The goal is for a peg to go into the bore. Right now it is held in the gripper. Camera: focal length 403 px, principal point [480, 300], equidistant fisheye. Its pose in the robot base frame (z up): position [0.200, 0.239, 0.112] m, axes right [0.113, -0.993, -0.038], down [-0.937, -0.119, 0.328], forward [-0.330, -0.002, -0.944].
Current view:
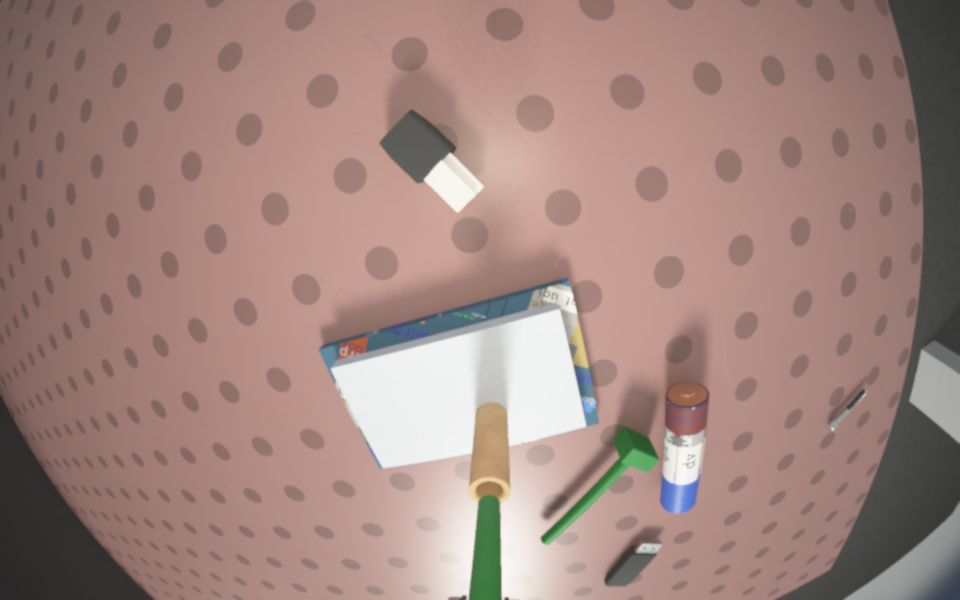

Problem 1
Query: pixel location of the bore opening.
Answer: [489, 491]
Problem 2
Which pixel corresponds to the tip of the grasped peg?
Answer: [489, 503]
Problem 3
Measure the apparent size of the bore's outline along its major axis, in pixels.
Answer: 28 px
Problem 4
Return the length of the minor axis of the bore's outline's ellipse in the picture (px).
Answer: 18 px
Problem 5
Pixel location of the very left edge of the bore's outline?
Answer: [475, 491]
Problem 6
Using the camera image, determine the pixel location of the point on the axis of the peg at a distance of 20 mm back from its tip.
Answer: [487, 541]
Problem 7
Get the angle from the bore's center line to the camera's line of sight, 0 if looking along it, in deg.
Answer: 46 degrees
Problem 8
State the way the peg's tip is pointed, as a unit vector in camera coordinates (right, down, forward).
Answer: [0.04, 0.03, 1.00]
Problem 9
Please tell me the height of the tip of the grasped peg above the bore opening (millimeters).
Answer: 8.0 mm
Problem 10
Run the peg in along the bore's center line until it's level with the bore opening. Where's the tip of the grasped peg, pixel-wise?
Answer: [489, 482]
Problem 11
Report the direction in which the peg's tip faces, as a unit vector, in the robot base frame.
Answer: [-0.35, -0.04, -0.94]
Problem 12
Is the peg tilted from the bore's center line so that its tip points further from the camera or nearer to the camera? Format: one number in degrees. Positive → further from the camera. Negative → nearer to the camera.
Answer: 21
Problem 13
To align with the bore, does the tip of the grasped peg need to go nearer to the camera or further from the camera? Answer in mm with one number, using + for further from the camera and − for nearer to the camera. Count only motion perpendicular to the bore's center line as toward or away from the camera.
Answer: 3.9
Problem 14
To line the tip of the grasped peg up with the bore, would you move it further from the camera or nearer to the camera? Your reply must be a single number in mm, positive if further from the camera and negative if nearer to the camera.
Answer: 3.9
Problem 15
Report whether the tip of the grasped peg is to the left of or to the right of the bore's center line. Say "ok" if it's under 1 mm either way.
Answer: ok
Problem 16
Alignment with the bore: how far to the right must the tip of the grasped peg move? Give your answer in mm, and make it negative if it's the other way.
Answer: 0.0
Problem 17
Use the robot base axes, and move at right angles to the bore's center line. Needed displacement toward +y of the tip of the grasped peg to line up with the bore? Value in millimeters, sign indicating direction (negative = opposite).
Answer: -0.4
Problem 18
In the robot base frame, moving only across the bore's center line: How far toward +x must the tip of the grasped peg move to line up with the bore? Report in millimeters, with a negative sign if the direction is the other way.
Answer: -3.9
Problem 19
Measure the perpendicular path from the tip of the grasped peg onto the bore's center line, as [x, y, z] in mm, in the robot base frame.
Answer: [-3.9, -0.4, 0.0]
